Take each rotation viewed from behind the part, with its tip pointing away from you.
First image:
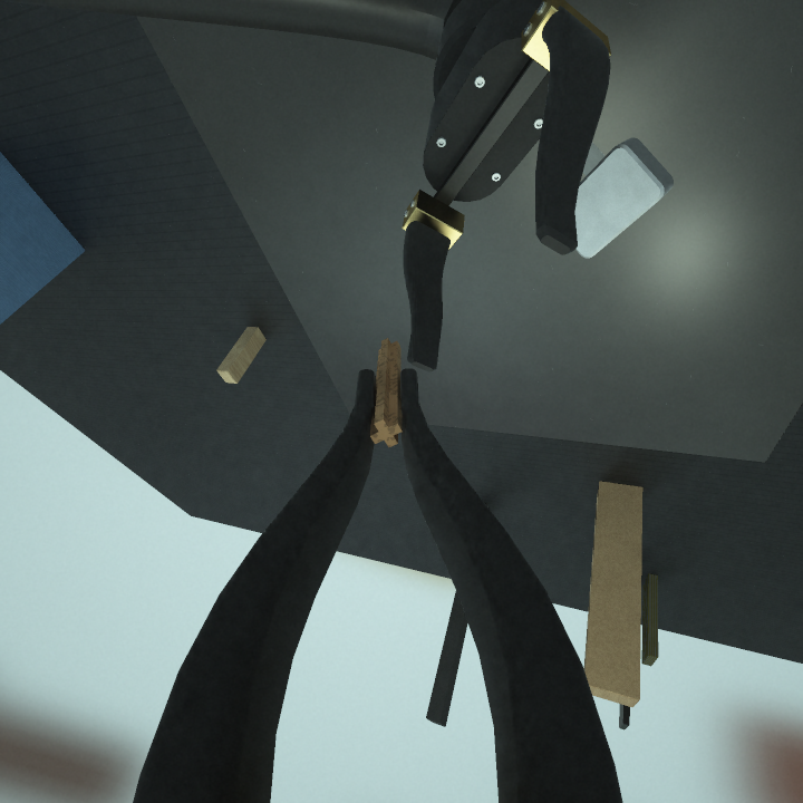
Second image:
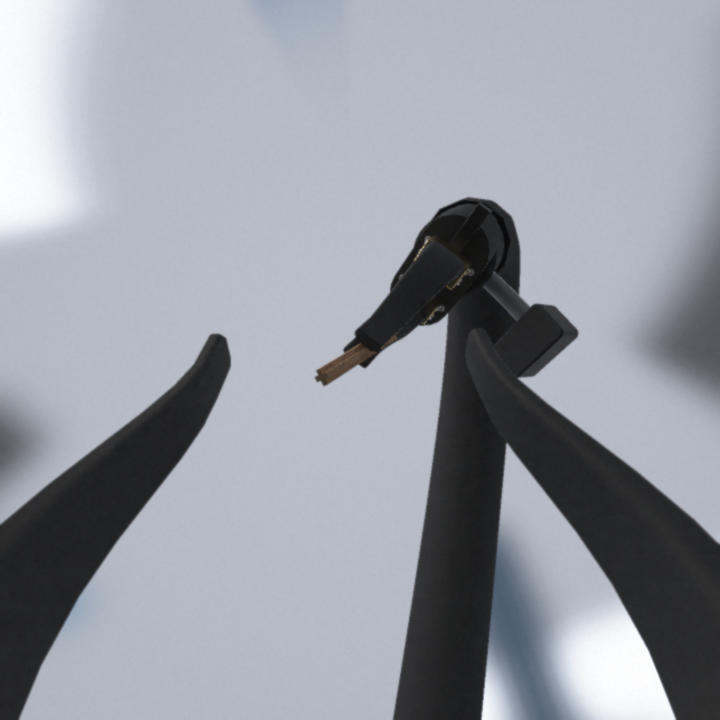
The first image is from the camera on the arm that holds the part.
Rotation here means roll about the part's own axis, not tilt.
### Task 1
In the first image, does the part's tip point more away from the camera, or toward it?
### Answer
Away
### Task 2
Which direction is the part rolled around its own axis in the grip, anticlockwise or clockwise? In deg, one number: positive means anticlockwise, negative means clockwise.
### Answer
+27
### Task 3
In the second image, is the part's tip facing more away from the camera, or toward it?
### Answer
Toward
